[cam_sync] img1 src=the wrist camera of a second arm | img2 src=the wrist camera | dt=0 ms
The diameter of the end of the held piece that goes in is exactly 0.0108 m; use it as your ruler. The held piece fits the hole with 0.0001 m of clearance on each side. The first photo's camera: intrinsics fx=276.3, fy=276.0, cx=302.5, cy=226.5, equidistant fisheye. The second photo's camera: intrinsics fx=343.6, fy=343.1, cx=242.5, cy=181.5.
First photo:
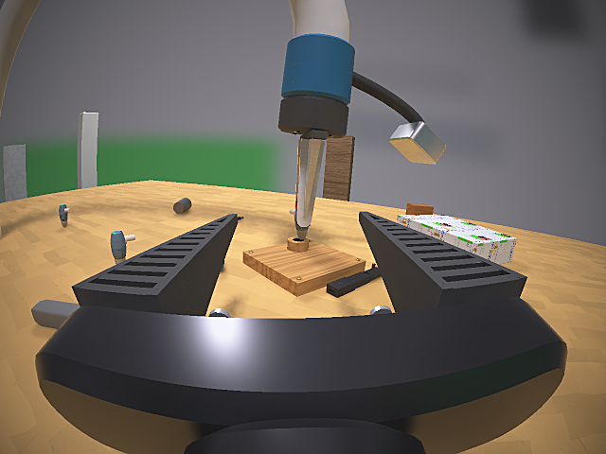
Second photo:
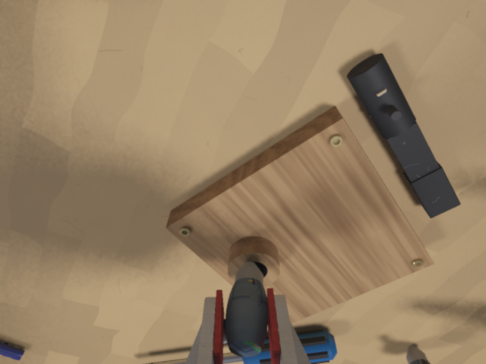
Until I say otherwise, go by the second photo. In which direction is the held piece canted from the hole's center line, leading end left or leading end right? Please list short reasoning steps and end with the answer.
Leading end at x=249, y=265
30 mm back along its center line: x=245, y=340
If it were straight, that would be at x=250, y=337
The difference has a component of 5.4 px left
At about 3.14 px/mm, that's 5.4 / 3.14 = 1.7 mm
Its tail end leans asin(1.7 / 30) = 3° that way, so its leading end points right
Answer: Right

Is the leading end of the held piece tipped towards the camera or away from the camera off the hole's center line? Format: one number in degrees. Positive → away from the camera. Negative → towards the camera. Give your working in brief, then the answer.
If it were straight, the held piece would be seen about 48° from end-on
It's seen about 51° from end-on
Its tail end leans 51 - 48 = 3° away from the camera, so its leading end points towards the camera
Answer: -3

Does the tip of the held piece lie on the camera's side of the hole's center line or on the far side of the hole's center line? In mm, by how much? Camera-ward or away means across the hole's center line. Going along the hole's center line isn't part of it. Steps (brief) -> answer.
The second photo: leading end at x=249, y=265, hole at x=253, y=271
The first photo: leading end at x=302, y=239, hole at x=298, y=239
Let g be the gap along the axis, d the offset away from the second photo's camera, and s the offset to the right in the second photo
s ≈ -1.5 mm
In the second photo it looks -2.3 mm out along the axis: 0.75 g + 0.66 d = -2.3
In the first photo it looks 3.6 mm across the axis (right is positive): -0.99 d + 0.12 s = 3.6
Solving: g = 0.3 mm, d = -3.8 mm
Answer: 3.8 mm to the camera's side

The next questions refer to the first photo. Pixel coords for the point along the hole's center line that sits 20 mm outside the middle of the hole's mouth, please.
x=299, y=219

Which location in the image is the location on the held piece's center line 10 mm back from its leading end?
x=302, y=229

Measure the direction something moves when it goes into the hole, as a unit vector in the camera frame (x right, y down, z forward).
[-0.07, 0.97, 0.24]

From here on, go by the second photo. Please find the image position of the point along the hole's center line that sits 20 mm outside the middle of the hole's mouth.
x=254, y=315

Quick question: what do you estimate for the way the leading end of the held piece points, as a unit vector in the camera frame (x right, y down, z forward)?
[0.06, -0.61, 0.79]

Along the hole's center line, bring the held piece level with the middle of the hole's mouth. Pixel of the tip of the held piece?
x=249, y=264

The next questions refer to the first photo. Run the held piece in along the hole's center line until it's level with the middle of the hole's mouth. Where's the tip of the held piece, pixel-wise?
x=302, y=239
